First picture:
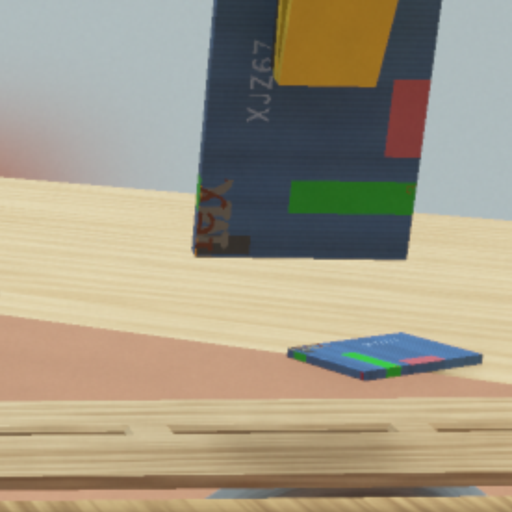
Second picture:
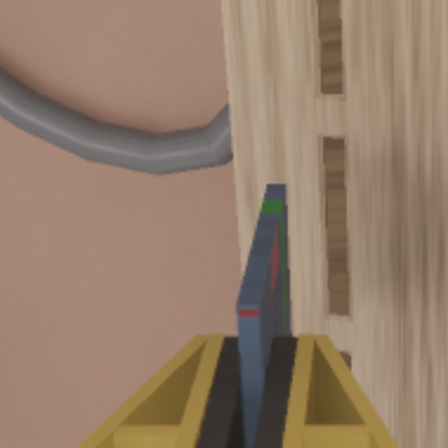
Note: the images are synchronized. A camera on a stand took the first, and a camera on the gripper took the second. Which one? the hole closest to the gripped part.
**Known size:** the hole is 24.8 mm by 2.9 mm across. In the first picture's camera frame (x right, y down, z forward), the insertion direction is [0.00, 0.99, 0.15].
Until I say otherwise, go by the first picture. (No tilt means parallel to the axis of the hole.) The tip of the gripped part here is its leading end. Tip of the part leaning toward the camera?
No

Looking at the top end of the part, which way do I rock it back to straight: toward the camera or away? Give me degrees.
Away from the camera, 13.7°

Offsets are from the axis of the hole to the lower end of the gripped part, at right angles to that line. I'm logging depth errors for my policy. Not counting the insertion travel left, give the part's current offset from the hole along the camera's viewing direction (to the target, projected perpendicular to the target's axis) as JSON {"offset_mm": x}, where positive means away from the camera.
{"offset_mm": 1}

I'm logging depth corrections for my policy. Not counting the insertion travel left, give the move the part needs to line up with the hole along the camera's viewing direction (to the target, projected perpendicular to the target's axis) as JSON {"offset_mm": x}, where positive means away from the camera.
{"offset_mm": -1}

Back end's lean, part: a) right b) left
a

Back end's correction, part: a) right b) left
b
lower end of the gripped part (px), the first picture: (298, 255)
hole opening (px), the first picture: (282, 428)
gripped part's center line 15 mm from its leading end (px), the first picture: (312, 131)
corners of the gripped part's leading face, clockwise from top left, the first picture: (191, 250), (402, 253), (406, 261), (194, 258)
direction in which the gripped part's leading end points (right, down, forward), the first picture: [-0.03, 0.92, 0.38]
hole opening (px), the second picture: (335, 231)
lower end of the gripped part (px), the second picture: (280, 283)
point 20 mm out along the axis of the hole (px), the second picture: (286, 296)
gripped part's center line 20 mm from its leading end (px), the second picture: (266, 365)
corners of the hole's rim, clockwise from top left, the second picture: (321, 138), (343, 139), (348, 318), (327, 316)
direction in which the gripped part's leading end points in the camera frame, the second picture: [0.00, -0.46, 0.89]
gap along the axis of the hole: 20 mm
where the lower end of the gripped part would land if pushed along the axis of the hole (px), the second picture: (329, 220)
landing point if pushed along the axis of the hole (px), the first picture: (293, 426)
